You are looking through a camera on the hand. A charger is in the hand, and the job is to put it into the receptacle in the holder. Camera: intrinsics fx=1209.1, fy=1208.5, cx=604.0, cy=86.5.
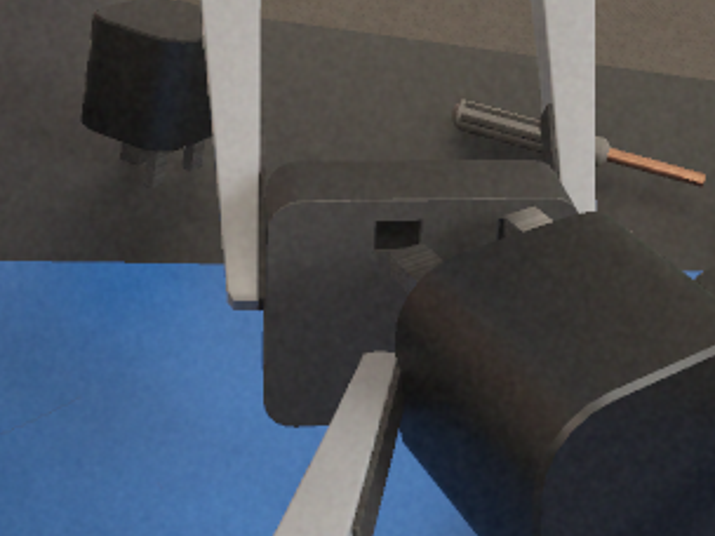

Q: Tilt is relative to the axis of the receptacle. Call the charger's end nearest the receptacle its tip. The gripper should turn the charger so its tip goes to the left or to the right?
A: So the tip goes to the right.

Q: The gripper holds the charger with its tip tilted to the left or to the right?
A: The tip is tilted to the left.

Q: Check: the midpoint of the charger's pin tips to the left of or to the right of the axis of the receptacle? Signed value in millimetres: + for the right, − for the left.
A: +1

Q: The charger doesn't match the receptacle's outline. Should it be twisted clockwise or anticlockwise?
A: clockwise

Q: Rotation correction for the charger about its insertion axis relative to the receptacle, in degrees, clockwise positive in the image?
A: +7

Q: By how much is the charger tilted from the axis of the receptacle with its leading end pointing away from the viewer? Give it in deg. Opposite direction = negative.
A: -11

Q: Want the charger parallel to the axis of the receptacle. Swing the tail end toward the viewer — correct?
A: Yes

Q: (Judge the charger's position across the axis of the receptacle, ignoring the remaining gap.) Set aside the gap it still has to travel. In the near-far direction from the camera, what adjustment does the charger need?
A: Move it farther from the camera.

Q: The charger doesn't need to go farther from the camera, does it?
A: Yes, it does.

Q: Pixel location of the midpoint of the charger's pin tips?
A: (464, 283)

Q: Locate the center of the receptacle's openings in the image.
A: (456, 282)

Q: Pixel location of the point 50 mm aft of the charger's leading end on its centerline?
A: (636, 451)

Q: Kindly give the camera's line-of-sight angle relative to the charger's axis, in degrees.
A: 44 deg

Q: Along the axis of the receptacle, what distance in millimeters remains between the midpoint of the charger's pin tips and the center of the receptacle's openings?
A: 8 mm

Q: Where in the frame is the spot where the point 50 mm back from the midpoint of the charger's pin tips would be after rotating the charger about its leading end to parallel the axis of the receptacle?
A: (522, 455)

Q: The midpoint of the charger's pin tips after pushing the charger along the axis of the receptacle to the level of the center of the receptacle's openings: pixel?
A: (456, 261)
